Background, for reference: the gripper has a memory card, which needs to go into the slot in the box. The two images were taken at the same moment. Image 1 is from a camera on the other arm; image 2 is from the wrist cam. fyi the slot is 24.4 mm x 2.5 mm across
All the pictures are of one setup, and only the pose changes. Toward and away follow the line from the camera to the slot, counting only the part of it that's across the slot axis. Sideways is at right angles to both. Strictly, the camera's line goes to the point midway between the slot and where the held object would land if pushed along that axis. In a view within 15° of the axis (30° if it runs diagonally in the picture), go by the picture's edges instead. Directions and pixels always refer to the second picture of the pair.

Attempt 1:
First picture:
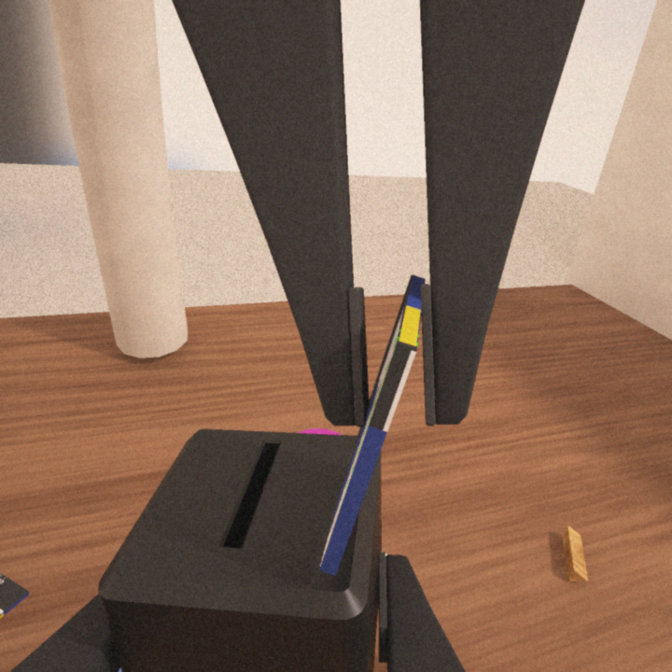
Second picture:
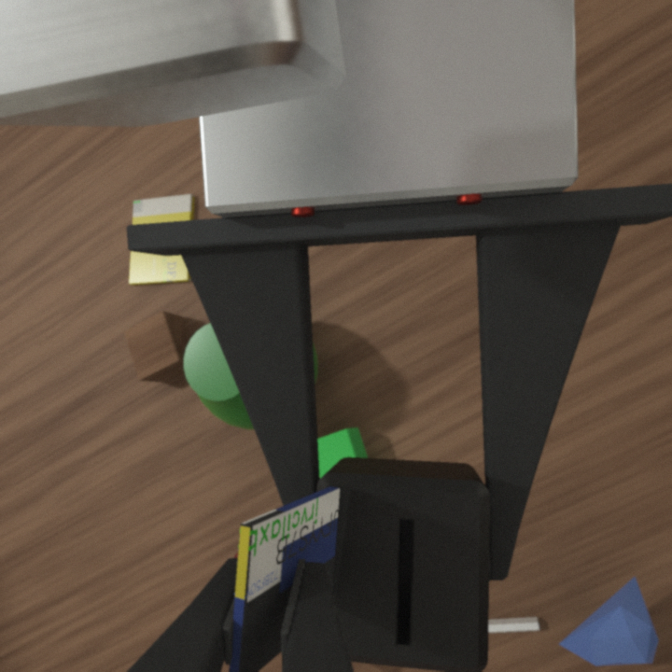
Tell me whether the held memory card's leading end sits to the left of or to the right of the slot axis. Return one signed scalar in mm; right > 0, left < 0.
-16.1
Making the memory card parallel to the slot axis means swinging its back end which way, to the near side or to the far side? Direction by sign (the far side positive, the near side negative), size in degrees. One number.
-6
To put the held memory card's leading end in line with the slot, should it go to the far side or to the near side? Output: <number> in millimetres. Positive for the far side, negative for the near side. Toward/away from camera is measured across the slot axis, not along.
+2.6
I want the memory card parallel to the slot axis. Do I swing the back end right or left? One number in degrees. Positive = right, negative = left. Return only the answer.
+16
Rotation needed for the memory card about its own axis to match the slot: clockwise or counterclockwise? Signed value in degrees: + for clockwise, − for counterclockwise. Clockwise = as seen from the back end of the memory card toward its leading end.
-3
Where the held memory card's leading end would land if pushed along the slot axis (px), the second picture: [332, 543]
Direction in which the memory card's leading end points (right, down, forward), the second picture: [0.42, 0.06, 0.90]

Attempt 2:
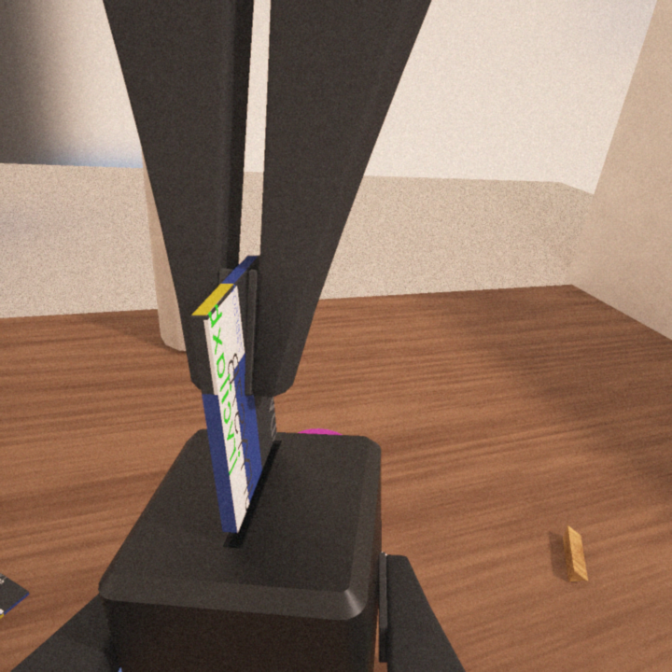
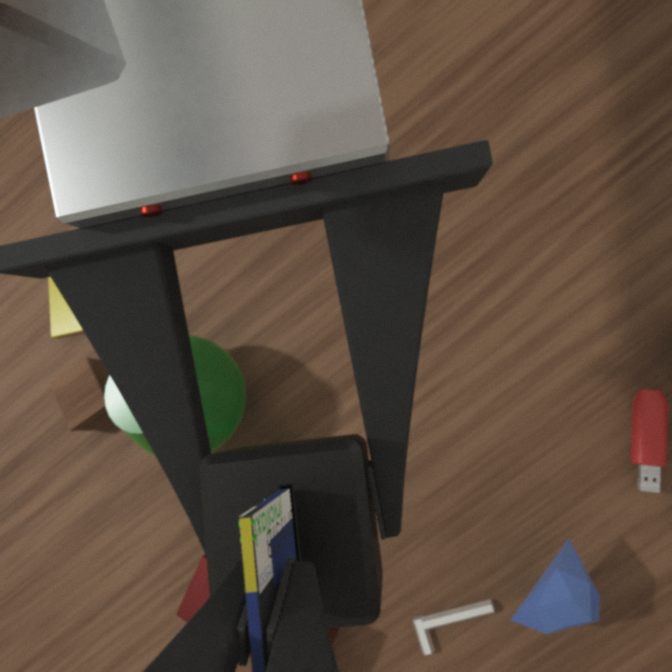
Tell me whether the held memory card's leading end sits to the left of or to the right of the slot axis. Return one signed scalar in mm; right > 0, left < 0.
0.0
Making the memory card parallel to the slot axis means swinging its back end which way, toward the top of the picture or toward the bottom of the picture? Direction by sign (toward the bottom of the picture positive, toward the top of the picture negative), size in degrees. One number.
0
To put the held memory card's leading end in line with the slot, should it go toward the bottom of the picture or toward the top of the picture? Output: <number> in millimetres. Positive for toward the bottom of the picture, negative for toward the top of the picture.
-0.2
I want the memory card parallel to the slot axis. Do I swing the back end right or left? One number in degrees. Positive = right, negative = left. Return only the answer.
0
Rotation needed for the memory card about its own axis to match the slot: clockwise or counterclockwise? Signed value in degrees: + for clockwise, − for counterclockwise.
0
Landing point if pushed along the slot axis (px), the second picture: [291, 547]
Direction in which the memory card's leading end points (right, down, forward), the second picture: [0.10, 0.13, 0.99]

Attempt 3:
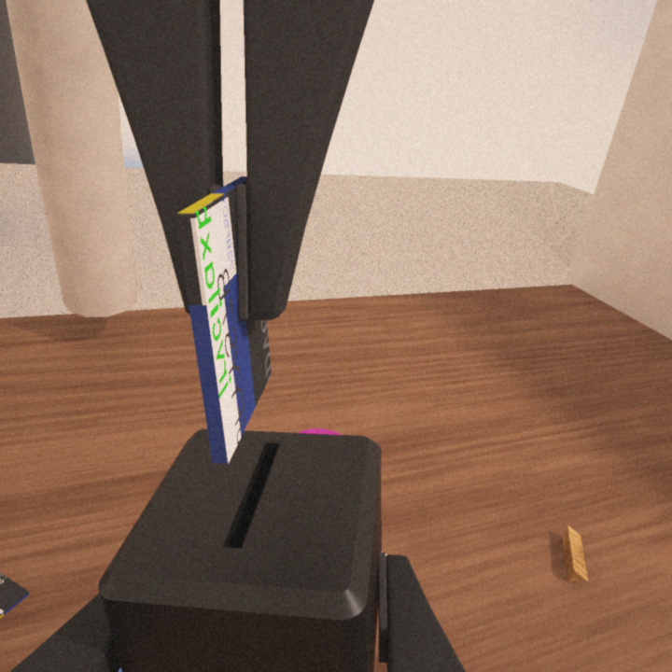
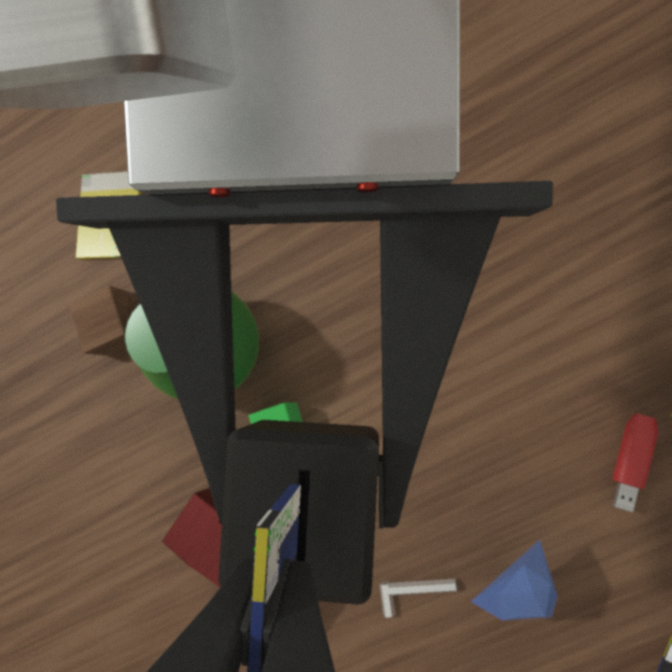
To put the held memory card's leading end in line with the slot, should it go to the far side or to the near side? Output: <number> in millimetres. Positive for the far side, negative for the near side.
-0.2
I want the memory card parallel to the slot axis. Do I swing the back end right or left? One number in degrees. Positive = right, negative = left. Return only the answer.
0
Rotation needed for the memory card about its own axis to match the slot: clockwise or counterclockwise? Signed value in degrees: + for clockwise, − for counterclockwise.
0
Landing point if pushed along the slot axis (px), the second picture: [301, 526]
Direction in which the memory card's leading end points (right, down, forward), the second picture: [0.08, 0.06, 0.99]

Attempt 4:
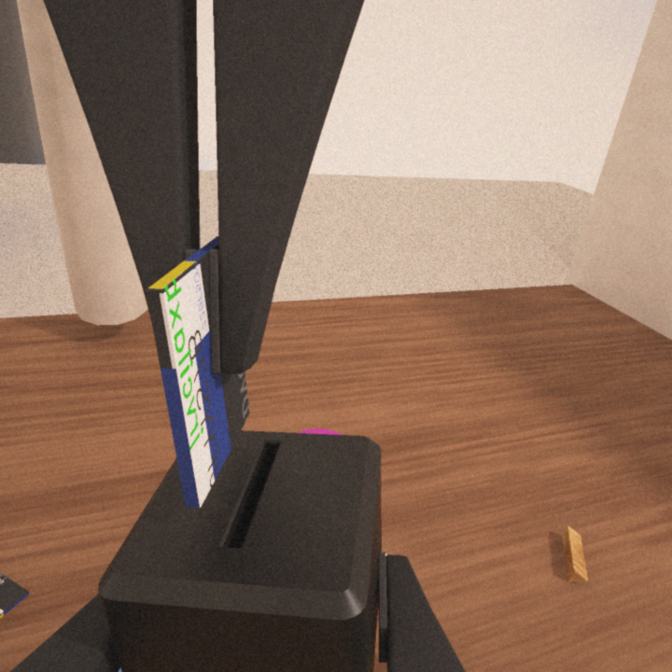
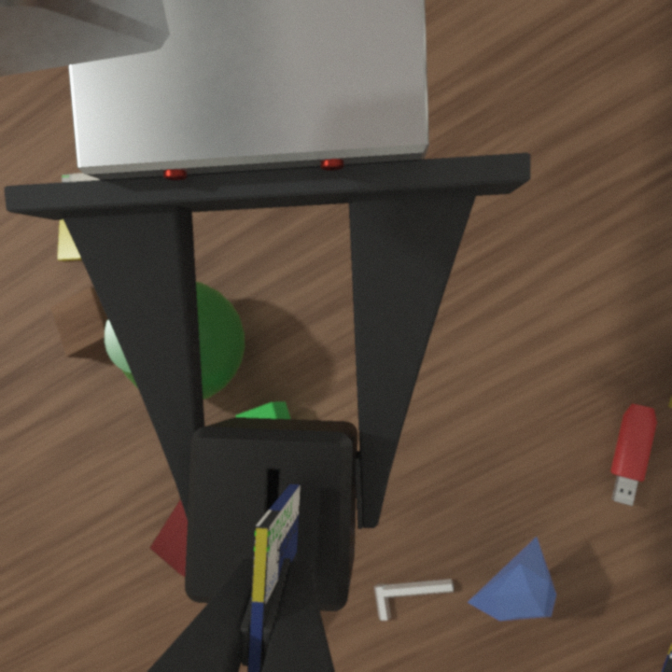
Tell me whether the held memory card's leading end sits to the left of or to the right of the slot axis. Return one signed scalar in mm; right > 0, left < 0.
+5.2
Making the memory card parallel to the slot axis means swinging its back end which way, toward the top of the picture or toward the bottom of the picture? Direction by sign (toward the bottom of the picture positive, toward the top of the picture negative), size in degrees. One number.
0
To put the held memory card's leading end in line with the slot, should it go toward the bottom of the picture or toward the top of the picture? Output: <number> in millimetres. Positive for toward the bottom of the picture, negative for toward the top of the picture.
-1.9
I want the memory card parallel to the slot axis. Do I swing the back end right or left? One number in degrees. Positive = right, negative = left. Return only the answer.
0
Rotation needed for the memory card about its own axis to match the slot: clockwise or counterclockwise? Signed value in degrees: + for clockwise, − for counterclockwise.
-1
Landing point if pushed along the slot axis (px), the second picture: [295, 537]
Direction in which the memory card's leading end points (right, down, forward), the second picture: [0.08, 0.06, 0.99]

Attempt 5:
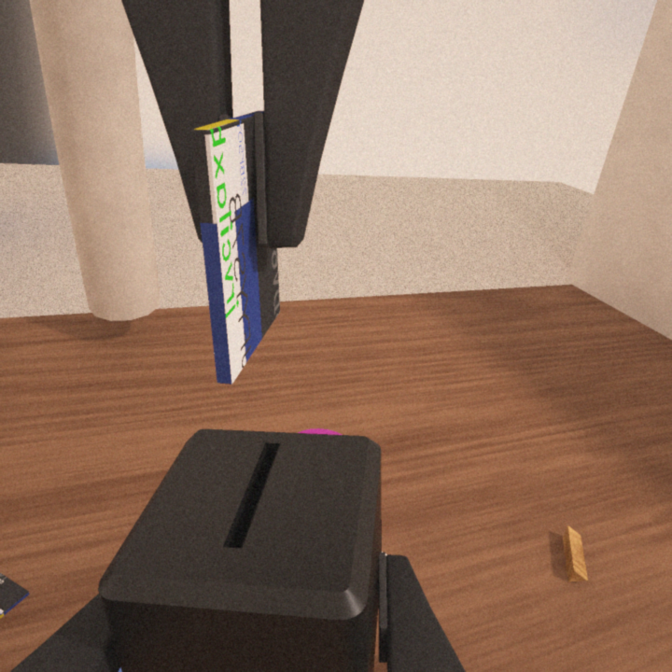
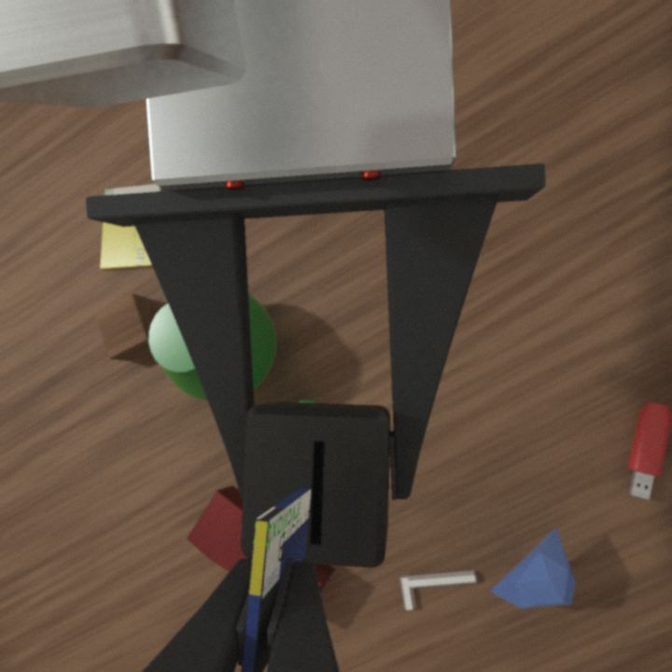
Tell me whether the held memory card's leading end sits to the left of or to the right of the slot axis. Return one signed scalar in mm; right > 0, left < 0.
-0.2
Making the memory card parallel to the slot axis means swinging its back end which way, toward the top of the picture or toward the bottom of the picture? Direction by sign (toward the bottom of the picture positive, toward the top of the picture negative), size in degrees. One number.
+2
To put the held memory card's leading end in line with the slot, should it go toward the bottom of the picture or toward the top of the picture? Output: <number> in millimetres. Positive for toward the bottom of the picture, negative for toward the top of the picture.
-7.0
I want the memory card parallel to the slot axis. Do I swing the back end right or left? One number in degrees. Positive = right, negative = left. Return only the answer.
+2
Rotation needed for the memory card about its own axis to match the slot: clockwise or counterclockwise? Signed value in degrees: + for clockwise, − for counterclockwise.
-3
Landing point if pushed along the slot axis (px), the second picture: [316, 522]
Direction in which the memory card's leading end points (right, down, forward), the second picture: [0.15, 0.11, 0.98]

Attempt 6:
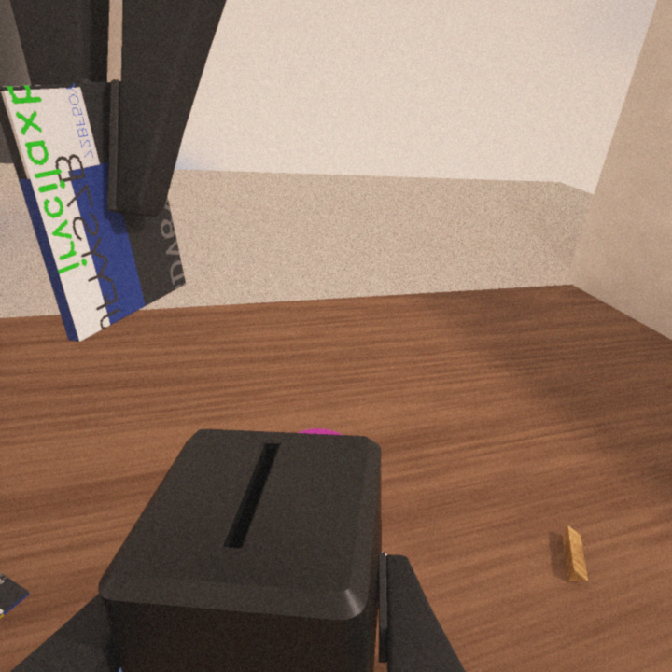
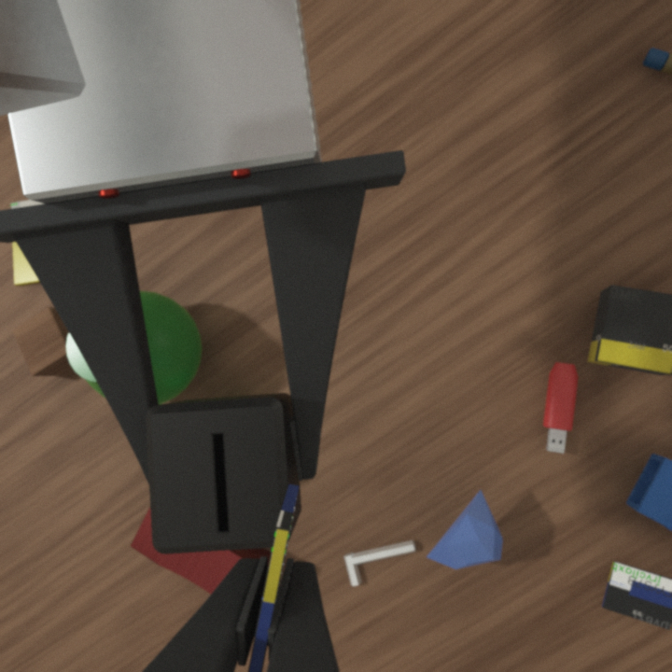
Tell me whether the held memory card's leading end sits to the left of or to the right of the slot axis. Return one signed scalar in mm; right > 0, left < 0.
+19.3
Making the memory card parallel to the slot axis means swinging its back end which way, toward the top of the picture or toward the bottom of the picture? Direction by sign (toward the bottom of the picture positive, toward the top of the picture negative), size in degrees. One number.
0
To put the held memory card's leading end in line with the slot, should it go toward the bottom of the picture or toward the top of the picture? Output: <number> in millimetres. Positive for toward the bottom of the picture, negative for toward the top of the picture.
-6.9
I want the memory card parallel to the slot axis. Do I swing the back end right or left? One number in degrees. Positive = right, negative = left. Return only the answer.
-3
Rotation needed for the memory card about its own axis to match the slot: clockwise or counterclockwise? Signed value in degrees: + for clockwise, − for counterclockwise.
-15
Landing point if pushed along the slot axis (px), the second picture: [296, 511]
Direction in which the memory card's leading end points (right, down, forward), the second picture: [-0.02, 0.06, 1.00]
